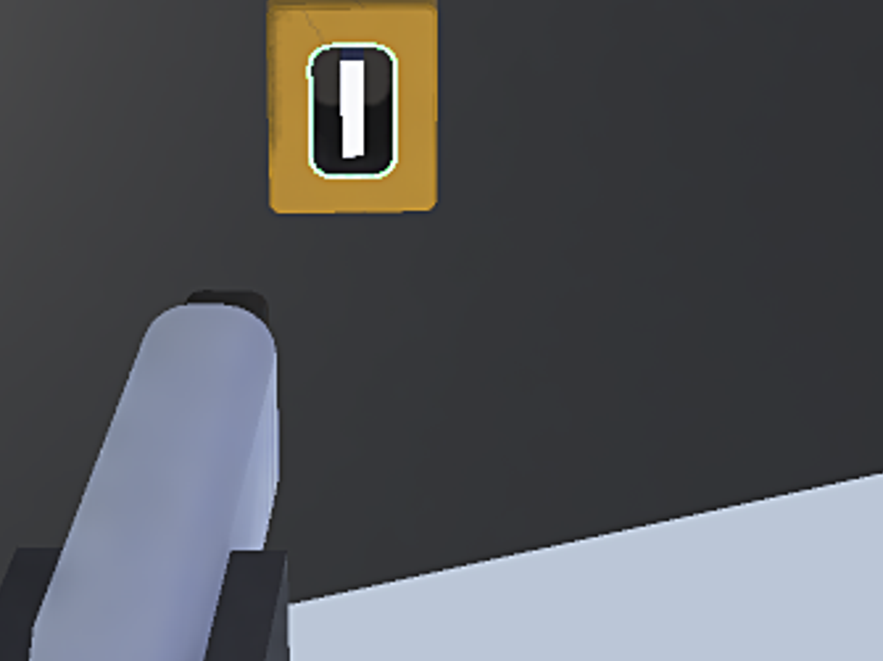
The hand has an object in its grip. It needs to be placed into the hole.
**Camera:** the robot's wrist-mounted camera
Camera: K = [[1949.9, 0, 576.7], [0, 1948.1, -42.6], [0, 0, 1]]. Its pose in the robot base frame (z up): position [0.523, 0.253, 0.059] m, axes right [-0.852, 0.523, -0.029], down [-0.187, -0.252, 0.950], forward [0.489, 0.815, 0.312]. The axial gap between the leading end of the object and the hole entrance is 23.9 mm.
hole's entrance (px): (352, 111)
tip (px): (228, 354)
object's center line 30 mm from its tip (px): (162, 579)
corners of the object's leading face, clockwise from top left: (184, 288), (268, 289), (271, 419), (189, 418)
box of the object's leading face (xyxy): [184, 288, 271, 419]
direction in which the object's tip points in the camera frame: [-0.02, -0.32, 0.95]
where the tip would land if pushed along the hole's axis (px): (245, 225)
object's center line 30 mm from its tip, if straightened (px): (200, 578)
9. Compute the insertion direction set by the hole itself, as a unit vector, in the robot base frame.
[0.61, 0.79, 0.00]
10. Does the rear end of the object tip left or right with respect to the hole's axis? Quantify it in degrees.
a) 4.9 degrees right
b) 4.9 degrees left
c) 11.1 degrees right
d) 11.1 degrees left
b
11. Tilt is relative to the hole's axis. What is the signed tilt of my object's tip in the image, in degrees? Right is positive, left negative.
4.9°
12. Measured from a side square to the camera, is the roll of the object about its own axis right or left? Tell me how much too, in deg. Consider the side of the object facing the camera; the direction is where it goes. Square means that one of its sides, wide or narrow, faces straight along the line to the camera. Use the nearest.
left, 15.9 degrees
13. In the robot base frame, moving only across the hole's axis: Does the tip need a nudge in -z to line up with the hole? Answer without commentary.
yes
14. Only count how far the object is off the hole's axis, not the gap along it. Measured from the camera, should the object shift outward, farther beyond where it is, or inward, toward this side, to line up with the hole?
Inward
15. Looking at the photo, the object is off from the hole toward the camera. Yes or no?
No
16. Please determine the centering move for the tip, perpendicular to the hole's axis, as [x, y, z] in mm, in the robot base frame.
[-8.0, 6.2, -11.4]
